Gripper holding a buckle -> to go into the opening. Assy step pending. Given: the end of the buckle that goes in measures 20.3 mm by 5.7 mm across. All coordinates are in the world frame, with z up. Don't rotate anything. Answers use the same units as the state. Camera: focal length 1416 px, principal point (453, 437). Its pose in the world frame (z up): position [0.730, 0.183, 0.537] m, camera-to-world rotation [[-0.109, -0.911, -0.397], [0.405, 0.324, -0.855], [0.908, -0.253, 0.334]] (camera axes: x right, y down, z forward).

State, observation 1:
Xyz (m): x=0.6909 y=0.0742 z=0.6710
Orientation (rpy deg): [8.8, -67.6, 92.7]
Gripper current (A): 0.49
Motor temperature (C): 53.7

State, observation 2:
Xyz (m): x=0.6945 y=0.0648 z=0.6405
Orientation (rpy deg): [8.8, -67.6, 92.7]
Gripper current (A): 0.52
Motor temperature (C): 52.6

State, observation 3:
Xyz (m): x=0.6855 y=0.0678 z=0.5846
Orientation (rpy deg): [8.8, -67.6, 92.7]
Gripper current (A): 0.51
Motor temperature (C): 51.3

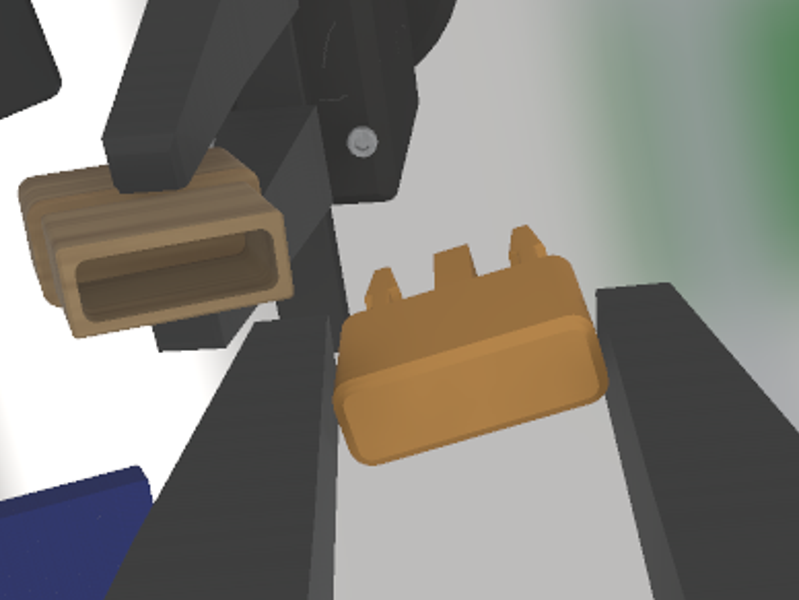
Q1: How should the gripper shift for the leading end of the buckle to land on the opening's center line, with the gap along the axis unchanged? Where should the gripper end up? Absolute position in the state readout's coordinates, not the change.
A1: x=0.6904 y=0.0657 z=0.5543
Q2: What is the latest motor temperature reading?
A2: 51.3 C
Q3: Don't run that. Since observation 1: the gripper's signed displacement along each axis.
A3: x=-0.0054 y=-0.0064 z=-0.0864
